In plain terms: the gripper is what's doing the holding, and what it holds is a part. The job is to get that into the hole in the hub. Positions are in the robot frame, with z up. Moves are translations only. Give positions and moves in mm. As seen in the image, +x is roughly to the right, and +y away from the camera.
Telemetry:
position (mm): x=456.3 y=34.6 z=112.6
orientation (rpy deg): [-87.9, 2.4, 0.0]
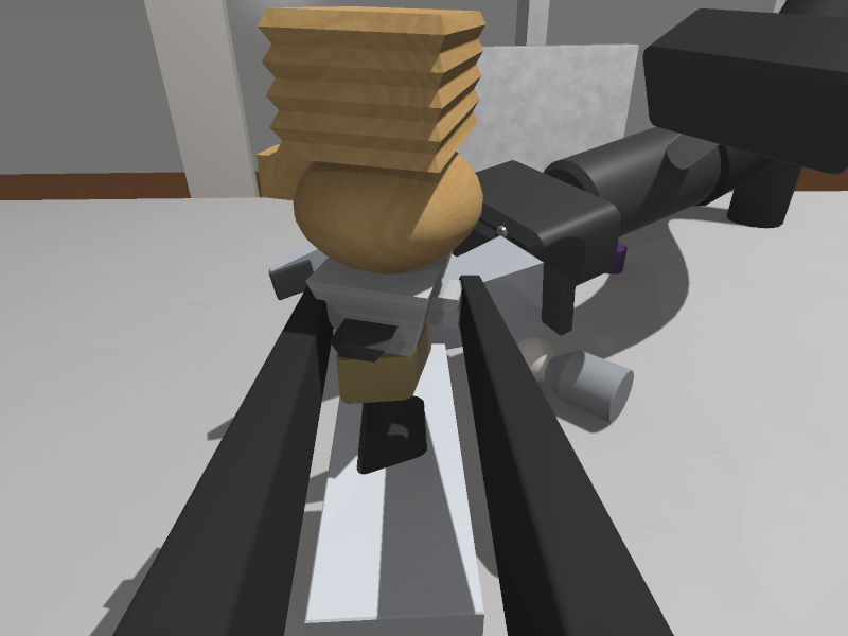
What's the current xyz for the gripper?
x=456.3 y=34.6 z=112.6
